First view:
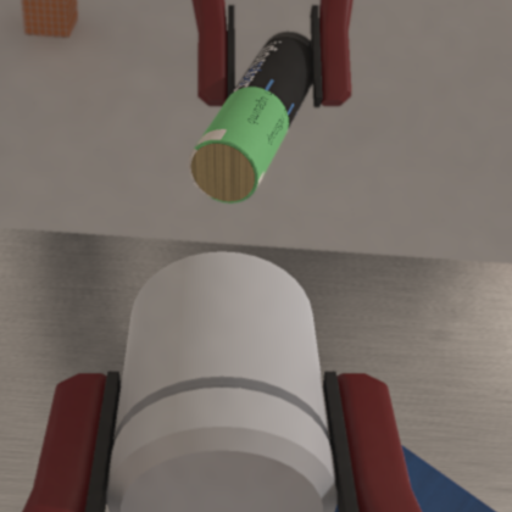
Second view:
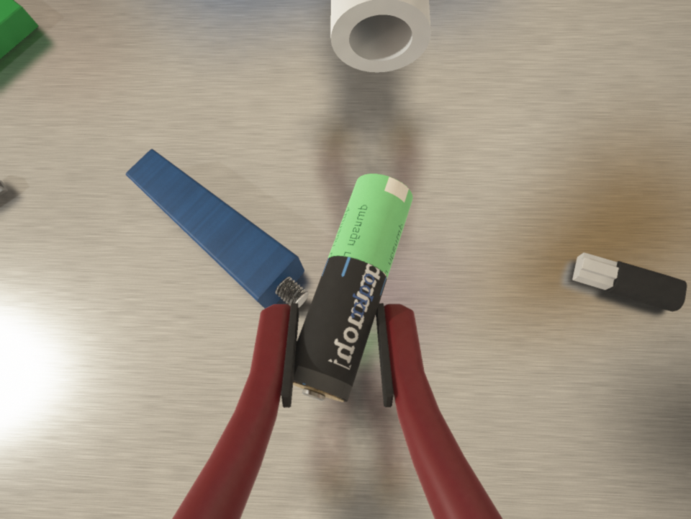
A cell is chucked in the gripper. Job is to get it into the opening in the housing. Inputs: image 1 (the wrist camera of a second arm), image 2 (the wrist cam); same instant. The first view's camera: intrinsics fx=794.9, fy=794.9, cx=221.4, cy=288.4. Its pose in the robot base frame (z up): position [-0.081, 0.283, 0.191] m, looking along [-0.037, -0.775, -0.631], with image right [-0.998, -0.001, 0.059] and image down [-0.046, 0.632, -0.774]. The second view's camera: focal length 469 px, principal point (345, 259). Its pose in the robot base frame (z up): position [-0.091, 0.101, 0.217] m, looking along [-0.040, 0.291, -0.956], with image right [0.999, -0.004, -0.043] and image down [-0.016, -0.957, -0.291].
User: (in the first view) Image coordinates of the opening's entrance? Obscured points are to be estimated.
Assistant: (221, 325)
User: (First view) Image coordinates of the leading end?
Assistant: (222, 173)
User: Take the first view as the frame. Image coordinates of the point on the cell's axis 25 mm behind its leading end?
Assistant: (260, 110)
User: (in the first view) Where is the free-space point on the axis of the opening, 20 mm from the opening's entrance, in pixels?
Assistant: (221, 246)
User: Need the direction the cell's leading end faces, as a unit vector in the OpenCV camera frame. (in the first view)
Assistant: [-0.33, 0.64, -0.70]
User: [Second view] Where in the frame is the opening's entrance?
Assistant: (380, 39)
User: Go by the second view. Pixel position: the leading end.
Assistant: (384, 189)
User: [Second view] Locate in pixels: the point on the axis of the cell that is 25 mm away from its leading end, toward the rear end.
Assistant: (352, 282)
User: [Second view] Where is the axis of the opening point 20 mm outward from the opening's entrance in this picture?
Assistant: (382, 103)
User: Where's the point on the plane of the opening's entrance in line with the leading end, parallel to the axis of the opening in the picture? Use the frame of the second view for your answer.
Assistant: (380, 39)
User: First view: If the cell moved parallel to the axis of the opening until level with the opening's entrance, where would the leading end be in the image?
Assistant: (222, 325)
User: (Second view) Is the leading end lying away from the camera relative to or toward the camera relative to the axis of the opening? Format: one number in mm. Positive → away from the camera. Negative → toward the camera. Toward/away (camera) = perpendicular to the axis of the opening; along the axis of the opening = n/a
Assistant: 0.0
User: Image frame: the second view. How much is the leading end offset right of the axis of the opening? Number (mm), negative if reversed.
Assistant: -0.1
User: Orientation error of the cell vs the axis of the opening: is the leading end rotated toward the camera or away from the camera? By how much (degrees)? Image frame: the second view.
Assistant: 6° away
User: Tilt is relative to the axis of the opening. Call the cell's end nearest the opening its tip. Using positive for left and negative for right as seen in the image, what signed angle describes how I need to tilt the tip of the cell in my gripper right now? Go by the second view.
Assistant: 18°
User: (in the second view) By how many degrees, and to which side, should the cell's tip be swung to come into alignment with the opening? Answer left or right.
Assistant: 18 degrees, left
